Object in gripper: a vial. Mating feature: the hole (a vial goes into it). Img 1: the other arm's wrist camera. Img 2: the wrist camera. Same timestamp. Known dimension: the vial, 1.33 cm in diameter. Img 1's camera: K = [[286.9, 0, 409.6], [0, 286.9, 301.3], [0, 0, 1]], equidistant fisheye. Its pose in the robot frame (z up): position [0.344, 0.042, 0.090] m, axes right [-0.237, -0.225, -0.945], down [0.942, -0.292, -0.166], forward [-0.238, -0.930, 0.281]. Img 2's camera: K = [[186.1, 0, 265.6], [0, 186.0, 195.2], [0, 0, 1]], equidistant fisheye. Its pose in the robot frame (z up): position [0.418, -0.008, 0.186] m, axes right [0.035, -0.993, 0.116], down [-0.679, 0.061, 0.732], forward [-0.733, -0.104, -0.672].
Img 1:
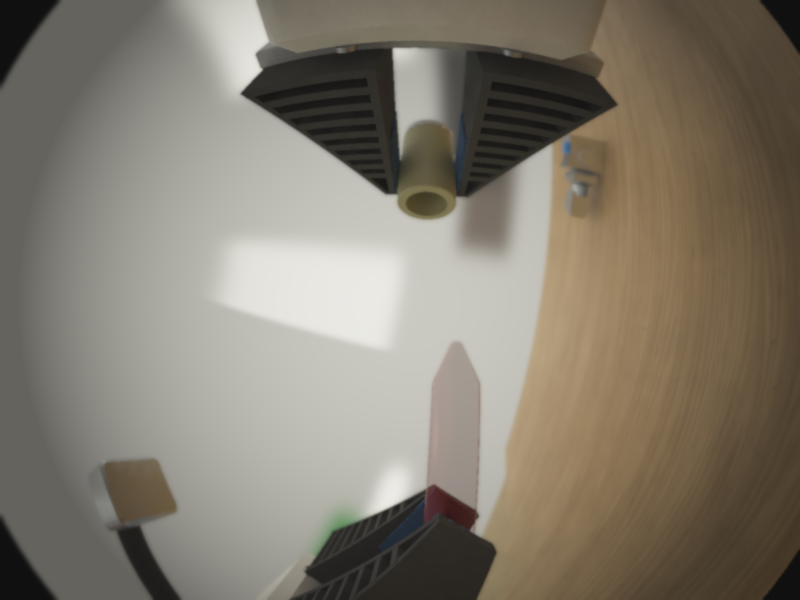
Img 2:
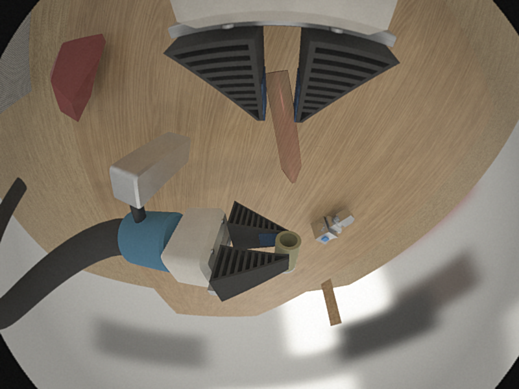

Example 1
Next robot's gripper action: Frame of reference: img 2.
Swing the vial's back end 11° right, pivoting on its leading end. Move the vial 2.0 mm right and 10.0 mm towards the camera. Then slide it straight in.
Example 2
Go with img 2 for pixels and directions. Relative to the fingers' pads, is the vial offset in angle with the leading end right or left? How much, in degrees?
12° right
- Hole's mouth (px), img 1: (426, 204)
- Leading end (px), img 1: (456, 343)
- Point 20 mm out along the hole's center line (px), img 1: (424, 255)
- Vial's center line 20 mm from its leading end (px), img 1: (455, 412)
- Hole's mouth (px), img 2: (288, 239)
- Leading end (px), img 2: (293, 182)
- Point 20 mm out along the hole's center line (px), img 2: (291, 222)
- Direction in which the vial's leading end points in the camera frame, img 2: [0.19, 0.80, 0.58]
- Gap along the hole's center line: 47.8 mm
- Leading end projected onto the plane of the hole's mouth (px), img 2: (287, 230)
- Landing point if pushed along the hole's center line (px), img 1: (455, 204)
